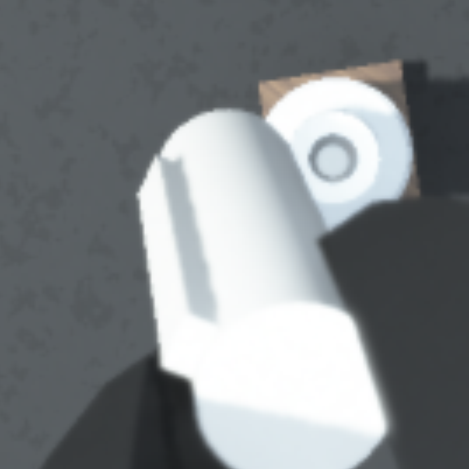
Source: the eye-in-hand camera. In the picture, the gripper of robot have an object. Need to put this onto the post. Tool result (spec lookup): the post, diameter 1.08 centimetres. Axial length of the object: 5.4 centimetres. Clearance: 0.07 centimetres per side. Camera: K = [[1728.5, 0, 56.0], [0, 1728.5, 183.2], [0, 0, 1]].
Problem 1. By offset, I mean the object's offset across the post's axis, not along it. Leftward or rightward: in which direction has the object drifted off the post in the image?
Leftward
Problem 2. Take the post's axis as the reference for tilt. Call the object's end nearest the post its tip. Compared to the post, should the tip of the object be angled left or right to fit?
Right.
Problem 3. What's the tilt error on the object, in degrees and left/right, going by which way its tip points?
9.4° left
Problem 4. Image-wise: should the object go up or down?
Up
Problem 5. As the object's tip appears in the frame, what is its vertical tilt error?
Tip tilted up
